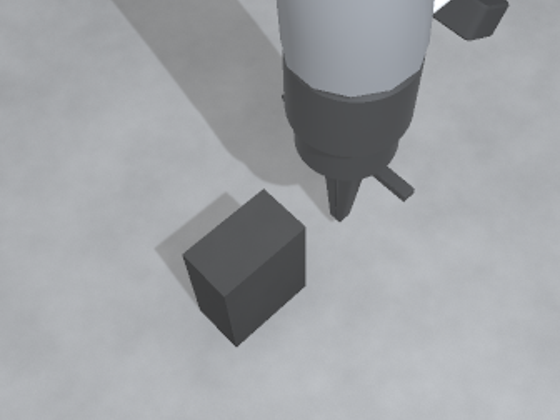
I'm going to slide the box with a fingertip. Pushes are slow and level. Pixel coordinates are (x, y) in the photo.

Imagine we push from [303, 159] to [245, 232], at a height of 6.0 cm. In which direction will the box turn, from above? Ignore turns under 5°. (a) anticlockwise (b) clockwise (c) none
a
